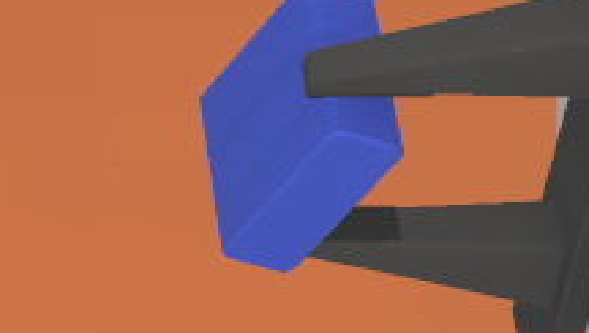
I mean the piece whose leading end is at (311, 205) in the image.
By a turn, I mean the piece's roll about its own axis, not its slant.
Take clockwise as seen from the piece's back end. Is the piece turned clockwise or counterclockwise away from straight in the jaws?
Counterclockwise
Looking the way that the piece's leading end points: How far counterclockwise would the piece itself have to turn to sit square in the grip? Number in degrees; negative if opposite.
-25
